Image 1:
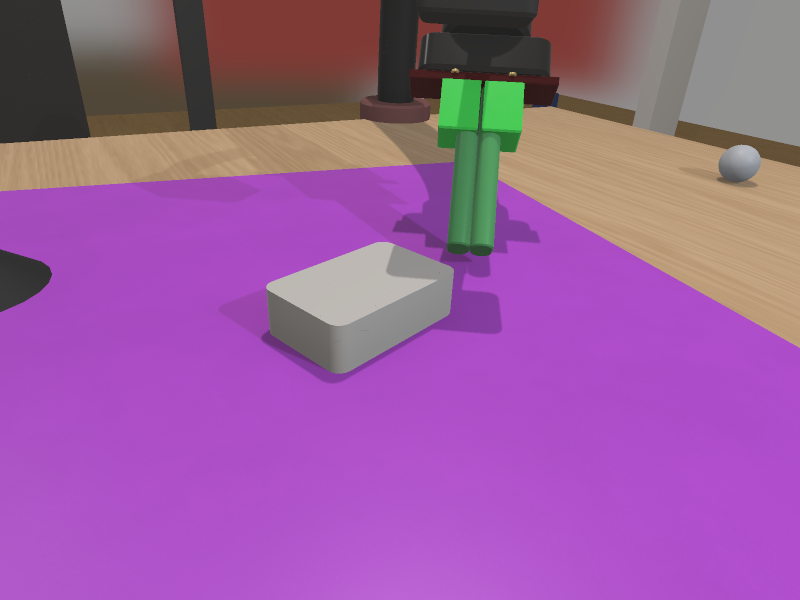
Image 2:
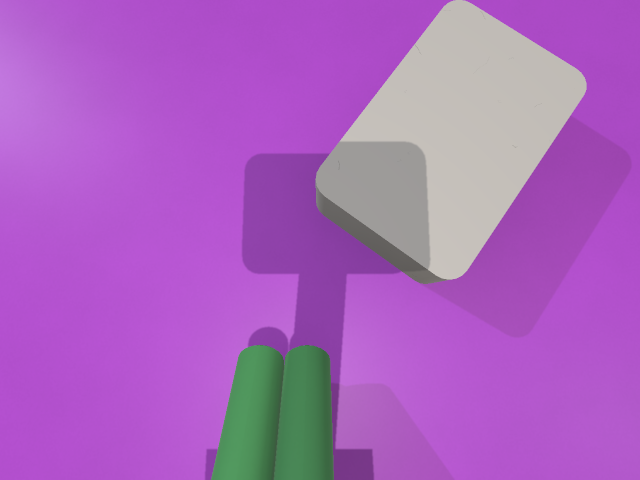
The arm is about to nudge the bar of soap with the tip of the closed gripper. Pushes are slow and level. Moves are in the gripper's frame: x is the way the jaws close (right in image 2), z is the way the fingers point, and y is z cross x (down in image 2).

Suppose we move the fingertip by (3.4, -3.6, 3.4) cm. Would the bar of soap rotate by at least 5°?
No.
